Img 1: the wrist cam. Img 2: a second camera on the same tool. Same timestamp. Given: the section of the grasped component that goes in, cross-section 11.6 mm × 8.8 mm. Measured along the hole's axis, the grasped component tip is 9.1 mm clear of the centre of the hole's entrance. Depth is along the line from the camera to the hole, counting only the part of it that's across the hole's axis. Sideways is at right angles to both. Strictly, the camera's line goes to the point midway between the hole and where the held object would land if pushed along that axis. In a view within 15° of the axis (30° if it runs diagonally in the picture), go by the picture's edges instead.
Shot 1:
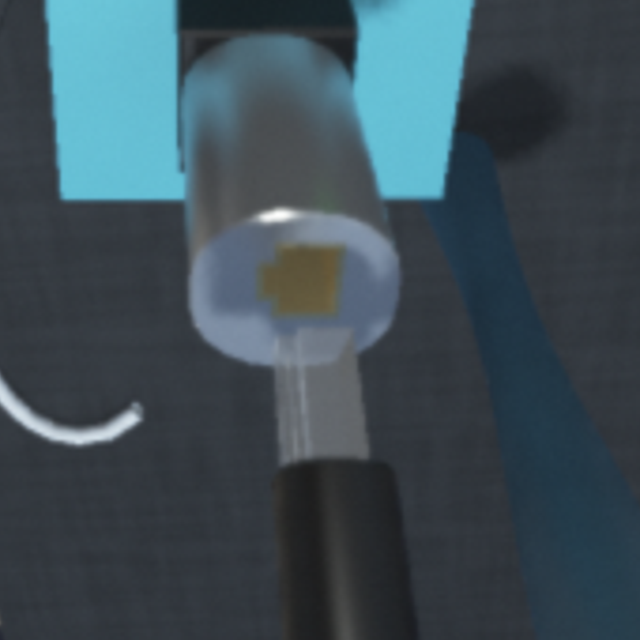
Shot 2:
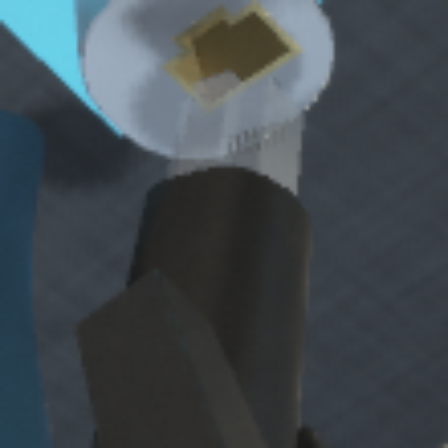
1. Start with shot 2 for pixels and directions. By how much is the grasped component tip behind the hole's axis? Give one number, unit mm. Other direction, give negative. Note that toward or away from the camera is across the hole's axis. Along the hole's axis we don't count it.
0.5
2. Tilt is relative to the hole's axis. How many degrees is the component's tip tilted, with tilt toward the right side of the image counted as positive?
19°
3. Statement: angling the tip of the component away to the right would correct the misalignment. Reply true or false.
false
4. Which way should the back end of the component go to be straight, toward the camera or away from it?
Toward the camera, by 8°.
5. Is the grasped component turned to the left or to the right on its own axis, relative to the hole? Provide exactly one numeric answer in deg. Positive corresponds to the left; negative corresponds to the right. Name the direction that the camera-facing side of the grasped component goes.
-3
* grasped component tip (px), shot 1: [318, 342]
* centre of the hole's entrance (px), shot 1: [307, 281]
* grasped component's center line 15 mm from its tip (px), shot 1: [332, 474]
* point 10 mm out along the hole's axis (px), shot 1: [318, 344]
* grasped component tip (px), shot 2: [241, 106]
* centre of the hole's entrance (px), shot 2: [231, 58]
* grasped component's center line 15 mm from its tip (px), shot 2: [226, 210]
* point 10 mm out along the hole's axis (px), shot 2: [247, 106]
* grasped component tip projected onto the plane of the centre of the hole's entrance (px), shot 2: [227, 62]
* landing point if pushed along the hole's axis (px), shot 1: [308, 285]
